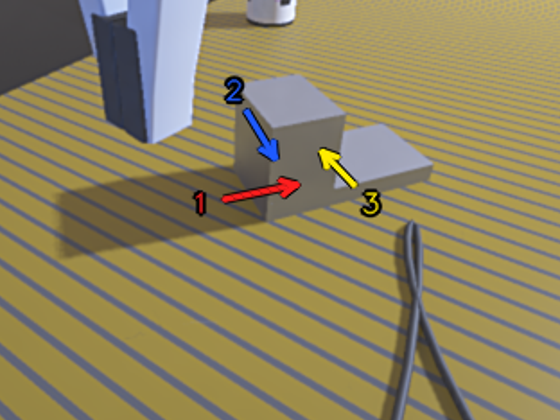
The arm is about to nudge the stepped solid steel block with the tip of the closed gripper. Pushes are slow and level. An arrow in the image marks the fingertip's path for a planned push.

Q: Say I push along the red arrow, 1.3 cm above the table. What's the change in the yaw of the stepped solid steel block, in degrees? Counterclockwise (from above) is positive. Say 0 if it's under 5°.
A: 29
